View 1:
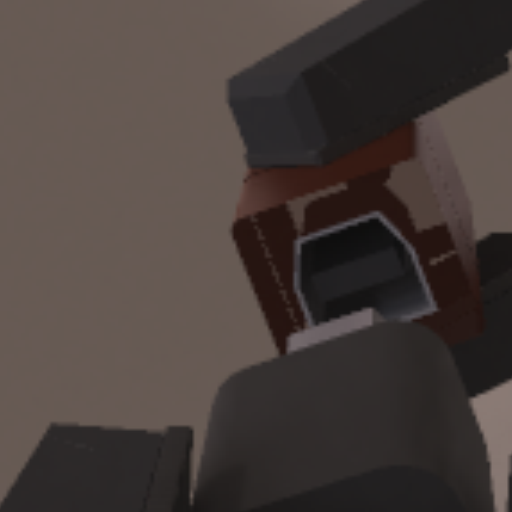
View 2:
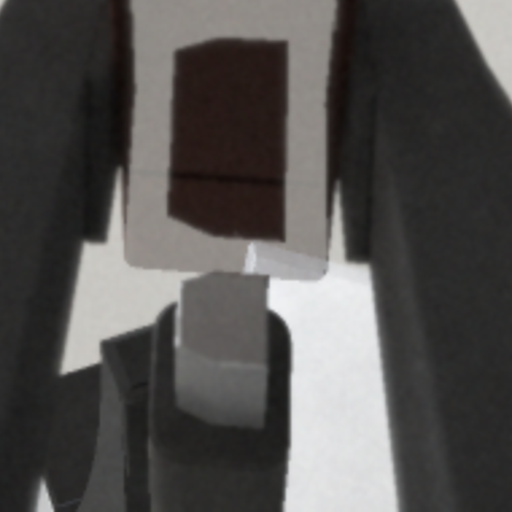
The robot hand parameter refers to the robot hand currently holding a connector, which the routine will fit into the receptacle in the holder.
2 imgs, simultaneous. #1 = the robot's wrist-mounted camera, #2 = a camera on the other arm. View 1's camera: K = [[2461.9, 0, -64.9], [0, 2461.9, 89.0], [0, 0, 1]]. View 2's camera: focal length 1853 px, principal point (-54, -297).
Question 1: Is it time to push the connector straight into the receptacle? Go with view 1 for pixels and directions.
Yes. It's lined up and straight, so slide it straight in.
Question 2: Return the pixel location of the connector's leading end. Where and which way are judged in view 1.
(351, 372)
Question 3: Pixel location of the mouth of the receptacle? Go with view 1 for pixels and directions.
(357, 278)
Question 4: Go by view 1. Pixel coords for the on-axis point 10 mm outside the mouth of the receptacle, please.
(355, 317)
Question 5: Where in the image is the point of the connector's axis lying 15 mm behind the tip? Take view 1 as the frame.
(348, 451)
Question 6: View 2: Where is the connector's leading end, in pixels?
(222, 316)
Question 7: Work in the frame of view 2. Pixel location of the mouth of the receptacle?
(227, 179)
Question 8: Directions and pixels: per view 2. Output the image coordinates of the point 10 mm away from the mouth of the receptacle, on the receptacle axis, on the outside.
(225, 244)
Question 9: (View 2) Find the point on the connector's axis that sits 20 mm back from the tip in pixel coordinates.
(219, 417)
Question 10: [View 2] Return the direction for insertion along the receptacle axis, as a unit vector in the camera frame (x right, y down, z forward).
[-0.09, -0.68, -0.72]
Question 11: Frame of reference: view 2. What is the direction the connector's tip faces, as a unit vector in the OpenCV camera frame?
[-0.09, -0.69, -0.72]
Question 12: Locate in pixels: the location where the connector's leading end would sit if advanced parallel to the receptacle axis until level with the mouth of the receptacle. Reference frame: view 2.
(226, 179)
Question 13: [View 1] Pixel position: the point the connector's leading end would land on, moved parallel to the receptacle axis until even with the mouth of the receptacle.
(357, 277)
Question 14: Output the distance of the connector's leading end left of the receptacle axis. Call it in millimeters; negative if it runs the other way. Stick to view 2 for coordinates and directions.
0.0
